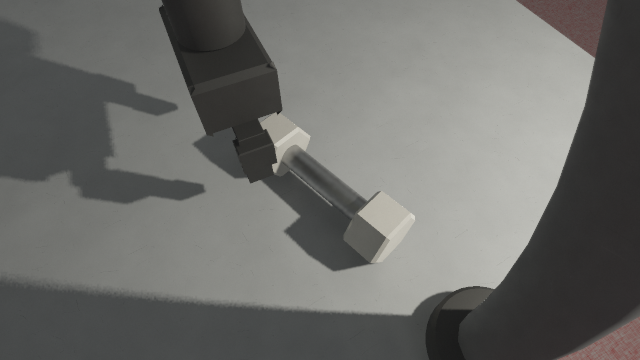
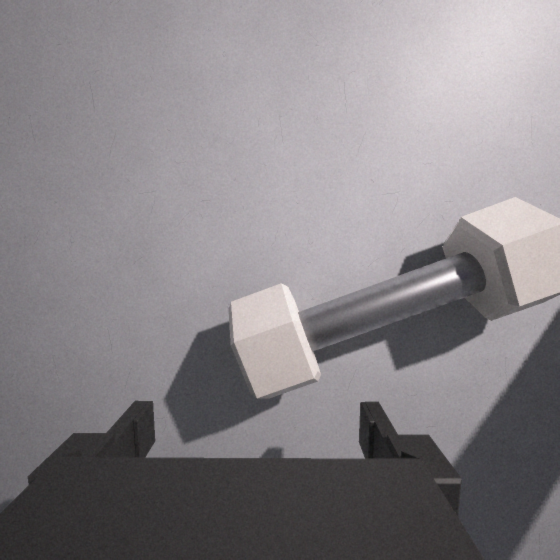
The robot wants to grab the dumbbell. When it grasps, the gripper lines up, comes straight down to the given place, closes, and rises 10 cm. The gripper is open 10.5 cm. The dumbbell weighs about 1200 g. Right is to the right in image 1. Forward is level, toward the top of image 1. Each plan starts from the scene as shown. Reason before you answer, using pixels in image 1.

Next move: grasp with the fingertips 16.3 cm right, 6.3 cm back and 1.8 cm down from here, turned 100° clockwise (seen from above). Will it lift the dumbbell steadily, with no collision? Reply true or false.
Open fingertips: (359, 208) and (466, 182)
Their height above the table: 3.7 cm
Way in: a finger hits the dumbbell at (362, 209).
Answer: false

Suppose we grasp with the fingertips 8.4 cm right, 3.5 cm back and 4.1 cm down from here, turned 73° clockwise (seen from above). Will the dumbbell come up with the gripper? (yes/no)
Open fingertips: (287, 214) and (363, 155)
Their height above the table: 1.4 cm
Way in: clear.
The fingers overlap it by 2.5 cm from their tips.
Width at the pads: 2.3 cm
Once gripped, the pads press on it head-on.
Weight: about 1200 g
Center of mass: (325, 182), 0.4 cm horizontally from the middle of where it's gripped
The pads can hold that.
Answer: yes

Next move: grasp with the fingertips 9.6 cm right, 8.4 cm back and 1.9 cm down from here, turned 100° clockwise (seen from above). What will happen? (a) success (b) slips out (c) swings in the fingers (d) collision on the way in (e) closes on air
Open fingertips: (284, 230) and (397, 203)
Their height above the table: 3.5 cm
Way in: a finger hits the dumbbell at (403, 207).
Answer: d
